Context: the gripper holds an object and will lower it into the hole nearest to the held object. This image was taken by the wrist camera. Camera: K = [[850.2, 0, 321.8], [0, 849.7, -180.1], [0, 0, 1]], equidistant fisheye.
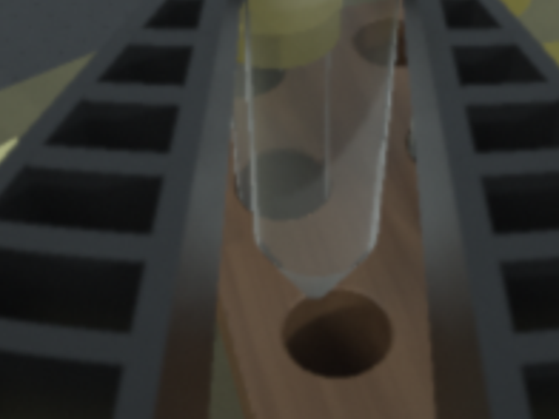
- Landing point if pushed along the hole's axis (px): (314, 323)
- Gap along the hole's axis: 15.9 mm
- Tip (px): (314, 287)
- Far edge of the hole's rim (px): (337, 287)
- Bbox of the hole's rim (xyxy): [283, 287, 392, 376]
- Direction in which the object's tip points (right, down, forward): [-0.02, 0.91, 0.42]
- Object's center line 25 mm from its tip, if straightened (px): (313, 218)
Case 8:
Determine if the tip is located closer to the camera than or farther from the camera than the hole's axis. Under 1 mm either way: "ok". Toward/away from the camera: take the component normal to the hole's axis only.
Farther
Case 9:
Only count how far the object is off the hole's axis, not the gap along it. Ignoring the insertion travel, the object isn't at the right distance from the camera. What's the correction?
Bring it closer to the camera.
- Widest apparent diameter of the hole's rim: 110 px
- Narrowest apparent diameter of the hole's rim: 88 px
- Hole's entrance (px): (337, 330)
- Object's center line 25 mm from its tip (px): (316, 218)
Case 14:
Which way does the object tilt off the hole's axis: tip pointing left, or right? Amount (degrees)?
1° left
